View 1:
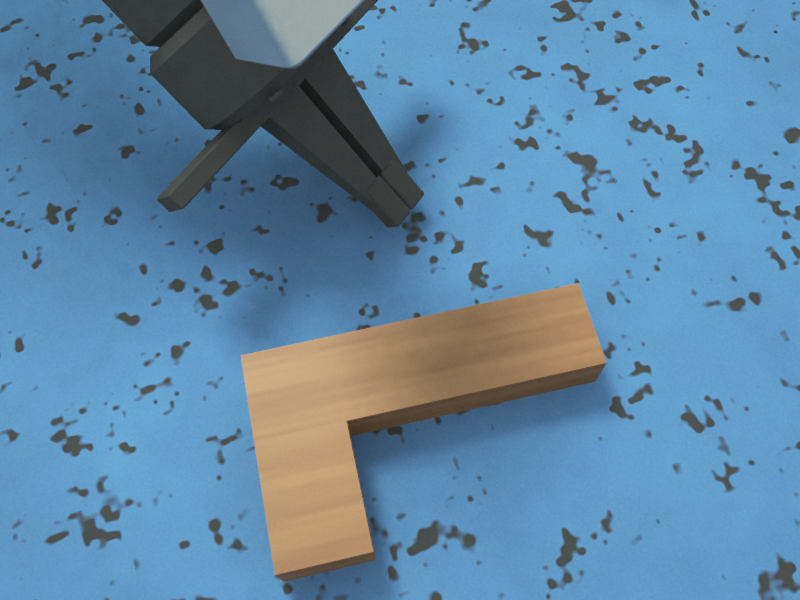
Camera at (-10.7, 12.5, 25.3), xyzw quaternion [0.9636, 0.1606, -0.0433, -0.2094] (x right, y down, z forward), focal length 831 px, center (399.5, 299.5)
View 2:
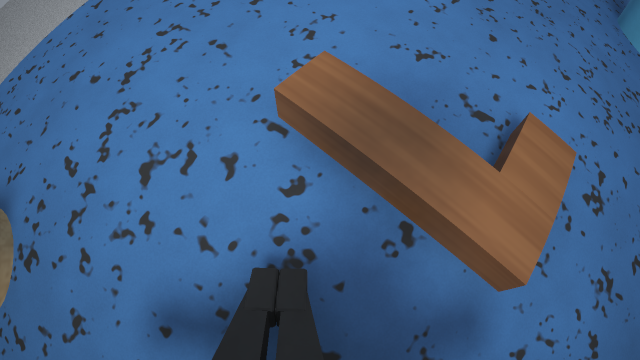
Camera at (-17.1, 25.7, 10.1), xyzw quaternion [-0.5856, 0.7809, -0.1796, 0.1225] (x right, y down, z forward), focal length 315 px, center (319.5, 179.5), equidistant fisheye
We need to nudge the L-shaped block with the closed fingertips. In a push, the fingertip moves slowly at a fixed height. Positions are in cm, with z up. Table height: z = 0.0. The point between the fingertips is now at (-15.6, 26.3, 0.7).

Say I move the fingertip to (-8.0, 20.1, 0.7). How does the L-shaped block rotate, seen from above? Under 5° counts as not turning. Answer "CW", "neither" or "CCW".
CW

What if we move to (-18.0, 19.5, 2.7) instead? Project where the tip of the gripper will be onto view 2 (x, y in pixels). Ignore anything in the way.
(534, 264)
